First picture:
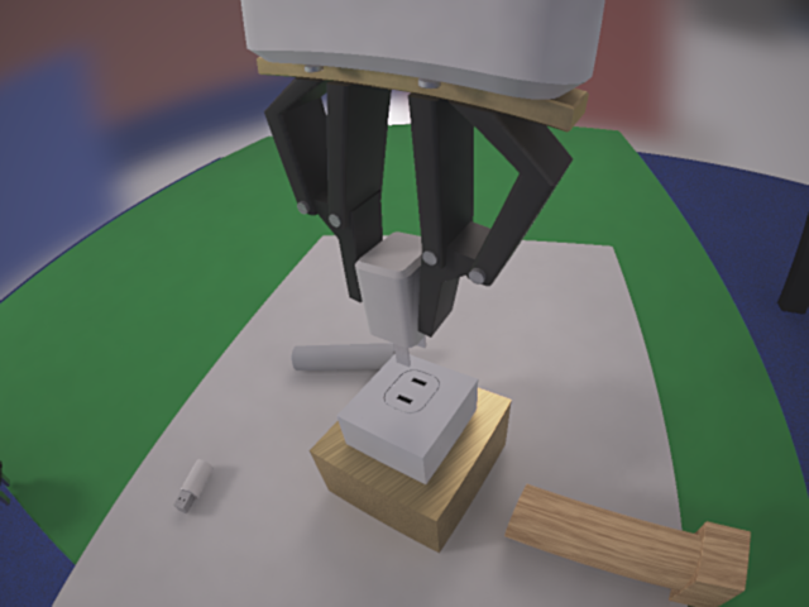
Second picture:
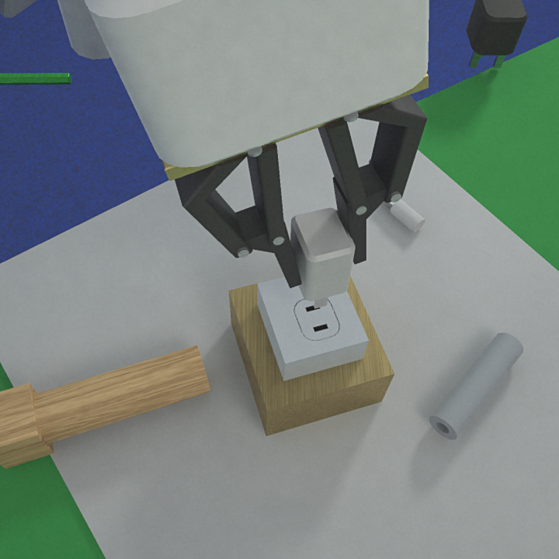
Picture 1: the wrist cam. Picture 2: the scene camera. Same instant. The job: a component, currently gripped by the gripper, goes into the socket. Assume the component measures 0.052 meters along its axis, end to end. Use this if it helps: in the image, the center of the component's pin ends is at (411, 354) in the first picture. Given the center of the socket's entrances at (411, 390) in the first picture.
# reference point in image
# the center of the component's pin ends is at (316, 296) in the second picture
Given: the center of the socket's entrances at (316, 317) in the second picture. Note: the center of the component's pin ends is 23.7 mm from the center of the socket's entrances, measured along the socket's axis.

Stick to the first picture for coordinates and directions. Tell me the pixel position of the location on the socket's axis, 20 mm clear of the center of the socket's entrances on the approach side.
(407, 359)

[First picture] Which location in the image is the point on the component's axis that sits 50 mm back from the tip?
(398, 253)

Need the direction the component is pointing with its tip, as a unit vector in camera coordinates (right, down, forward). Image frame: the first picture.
[0.11, 0.78, 0.61]

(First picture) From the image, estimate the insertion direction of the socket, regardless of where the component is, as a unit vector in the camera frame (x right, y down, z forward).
[0.11, 0.81, 0.58]

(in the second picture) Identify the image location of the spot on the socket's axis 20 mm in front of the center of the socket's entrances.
(319, 298)

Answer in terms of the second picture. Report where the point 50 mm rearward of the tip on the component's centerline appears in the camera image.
(322, 233)

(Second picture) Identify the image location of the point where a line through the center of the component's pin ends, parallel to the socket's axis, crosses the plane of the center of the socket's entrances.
(312, 319)

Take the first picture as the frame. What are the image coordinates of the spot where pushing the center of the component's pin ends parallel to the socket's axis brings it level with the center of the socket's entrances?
(416, 392)

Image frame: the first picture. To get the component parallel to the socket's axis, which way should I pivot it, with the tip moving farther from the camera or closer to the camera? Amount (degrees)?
closer, 2°

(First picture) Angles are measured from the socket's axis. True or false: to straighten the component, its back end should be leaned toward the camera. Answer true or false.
false

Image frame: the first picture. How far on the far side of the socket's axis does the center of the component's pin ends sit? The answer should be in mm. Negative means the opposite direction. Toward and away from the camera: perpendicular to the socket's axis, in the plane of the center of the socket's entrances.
-1.5

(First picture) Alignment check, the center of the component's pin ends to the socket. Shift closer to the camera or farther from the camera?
farther

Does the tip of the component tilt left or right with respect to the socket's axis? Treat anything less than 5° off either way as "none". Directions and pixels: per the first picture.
none

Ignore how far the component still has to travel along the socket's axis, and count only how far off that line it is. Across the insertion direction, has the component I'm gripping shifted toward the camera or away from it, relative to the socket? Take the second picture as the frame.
It has shifted toward the camera.

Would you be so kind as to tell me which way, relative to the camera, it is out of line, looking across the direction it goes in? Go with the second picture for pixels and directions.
Toward the camera
